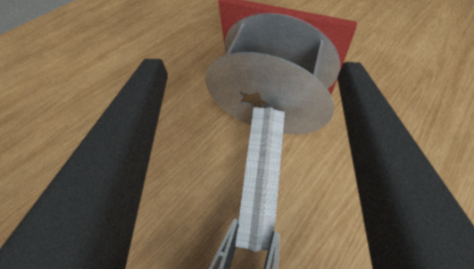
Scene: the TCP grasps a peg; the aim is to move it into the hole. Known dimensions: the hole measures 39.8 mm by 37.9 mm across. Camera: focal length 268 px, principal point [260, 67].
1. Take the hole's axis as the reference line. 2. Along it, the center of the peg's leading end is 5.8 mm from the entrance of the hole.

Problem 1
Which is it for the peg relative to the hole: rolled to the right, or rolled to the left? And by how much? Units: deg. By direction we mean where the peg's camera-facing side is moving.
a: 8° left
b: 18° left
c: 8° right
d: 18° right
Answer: a

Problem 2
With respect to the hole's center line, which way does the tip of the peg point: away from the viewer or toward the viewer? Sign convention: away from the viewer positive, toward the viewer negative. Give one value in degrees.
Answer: -15

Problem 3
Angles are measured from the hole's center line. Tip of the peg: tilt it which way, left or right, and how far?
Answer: 12° to the right

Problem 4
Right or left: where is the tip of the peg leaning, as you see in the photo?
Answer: left

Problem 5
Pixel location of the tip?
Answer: [268, 110]

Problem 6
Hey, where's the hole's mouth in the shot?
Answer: [252, 100]

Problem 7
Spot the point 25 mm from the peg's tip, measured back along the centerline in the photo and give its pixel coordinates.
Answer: [265, 134]

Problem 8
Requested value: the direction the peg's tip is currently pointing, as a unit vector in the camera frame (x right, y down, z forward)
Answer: [0.12, -0.92, 0.39]

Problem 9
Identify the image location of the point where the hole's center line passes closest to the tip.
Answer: [251, 105]

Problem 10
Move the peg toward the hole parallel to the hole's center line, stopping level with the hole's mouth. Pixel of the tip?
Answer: [269, 106]
